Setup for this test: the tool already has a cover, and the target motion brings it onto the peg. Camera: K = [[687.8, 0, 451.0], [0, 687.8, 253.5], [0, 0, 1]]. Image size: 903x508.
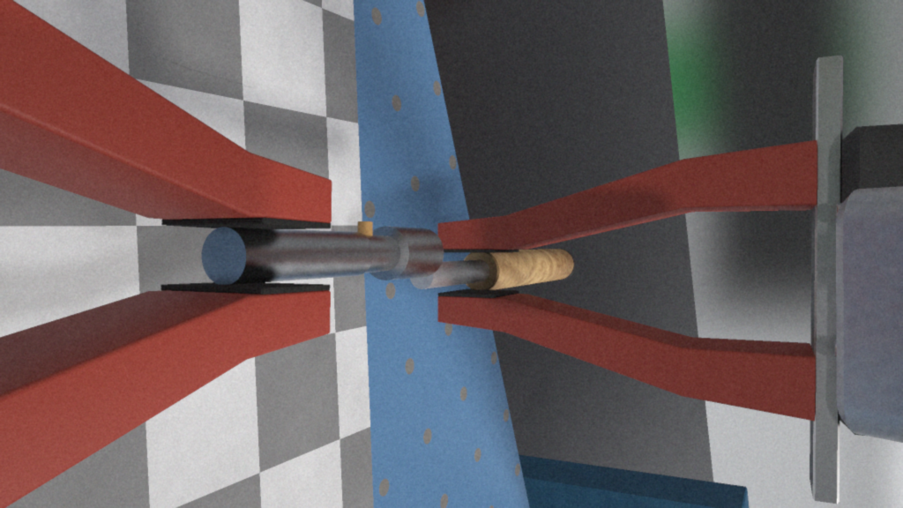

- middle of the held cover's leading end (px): (422, 252)
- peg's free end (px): (421, 275)
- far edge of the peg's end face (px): (409, 276)
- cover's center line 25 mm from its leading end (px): (376, 253)
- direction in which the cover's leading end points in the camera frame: [0.42, -0.01, 0.91]
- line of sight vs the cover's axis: 27°
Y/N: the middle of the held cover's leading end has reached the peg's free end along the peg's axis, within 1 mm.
yes
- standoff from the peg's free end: 1 mm
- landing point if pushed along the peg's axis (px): (423, 252)
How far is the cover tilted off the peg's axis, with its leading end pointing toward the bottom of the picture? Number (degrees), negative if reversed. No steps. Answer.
0
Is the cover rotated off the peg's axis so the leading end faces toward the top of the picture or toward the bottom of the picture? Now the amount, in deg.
0°
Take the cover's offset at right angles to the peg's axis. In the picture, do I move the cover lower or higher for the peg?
Move it lower in the picture.
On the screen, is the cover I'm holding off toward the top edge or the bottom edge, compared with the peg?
top
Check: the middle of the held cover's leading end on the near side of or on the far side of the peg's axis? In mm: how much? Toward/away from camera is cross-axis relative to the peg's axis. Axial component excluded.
near side, 1 mm
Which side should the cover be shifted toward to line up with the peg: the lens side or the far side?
the far side
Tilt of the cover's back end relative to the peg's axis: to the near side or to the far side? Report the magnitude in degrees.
0°
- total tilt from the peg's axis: 0°
